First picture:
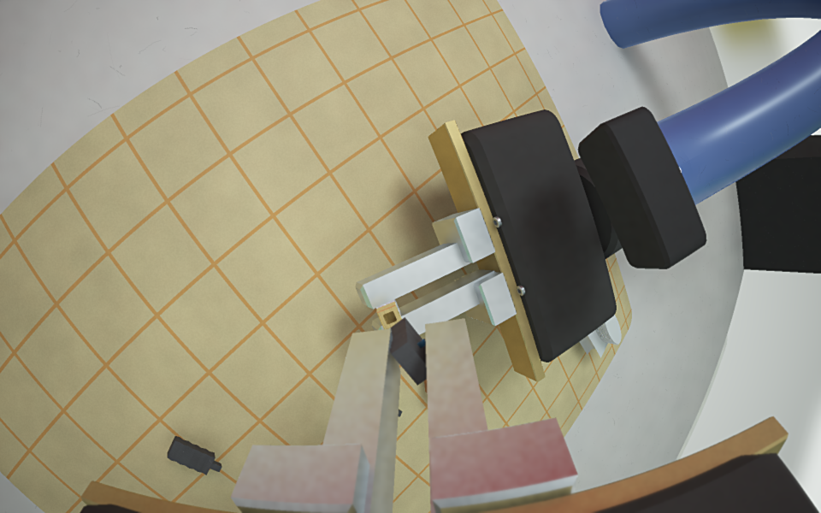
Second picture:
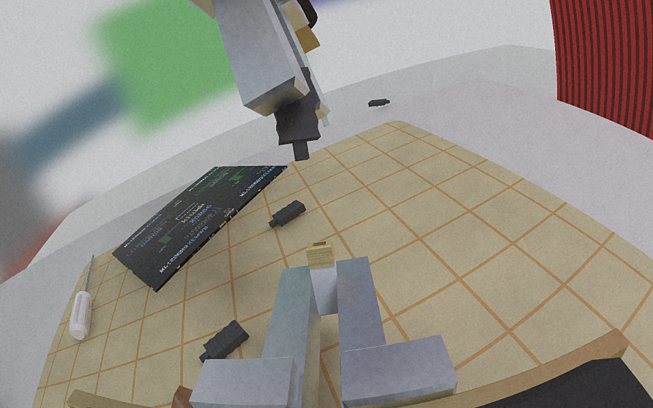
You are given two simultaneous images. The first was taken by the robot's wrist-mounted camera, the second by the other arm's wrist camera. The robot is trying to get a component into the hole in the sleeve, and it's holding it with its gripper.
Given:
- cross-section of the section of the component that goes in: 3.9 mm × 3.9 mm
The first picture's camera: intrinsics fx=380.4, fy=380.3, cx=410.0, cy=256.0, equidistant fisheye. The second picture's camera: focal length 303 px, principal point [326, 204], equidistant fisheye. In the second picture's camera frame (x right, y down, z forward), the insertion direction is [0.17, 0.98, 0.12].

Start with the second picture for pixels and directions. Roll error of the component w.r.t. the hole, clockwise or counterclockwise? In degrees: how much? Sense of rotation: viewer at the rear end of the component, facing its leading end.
counterclockwise, 15°

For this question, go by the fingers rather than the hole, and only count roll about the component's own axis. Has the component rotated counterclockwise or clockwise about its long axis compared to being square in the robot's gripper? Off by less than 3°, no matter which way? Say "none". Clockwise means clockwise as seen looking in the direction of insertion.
counterclockwise

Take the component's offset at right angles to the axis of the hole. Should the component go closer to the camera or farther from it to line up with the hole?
Farther

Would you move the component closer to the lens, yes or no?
No

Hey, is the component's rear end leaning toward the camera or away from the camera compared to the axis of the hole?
away
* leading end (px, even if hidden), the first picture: [408, 331]
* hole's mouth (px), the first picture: [390, 317]
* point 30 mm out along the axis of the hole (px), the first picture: [394, 341]
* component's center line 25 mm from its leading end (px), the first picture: [412, 359]
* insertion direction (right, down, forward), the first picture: [-0.10, -0.09, 0.99]
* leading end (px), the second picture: [302, 159]
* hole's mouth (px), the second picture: [319, 243]
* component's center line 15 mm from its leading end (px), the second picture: [294, 111]
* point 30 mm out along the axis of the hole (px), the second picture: [302, 151]
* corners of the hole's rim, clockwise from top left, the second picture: [312, 243], [326, 241], [325, 244], [311, 246]
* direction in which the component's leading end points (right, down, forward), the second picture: [0.16, 0.99, 0.06]
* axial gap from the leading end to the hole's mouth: 27.1 mm
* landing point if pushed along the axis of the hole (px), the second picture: [318, 248]
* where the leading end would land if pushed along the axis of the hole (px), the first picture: [402, 312]

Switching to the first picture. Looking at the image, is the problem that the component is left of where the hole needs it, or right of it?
It's right of it.

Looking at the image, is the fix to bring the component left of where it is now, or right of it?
The fix is to bring it left.

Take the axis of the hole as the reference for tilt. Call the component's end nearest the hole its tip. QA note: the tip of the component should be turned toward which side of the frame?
Left

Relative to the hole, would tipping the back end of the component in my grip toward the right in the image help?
Yes
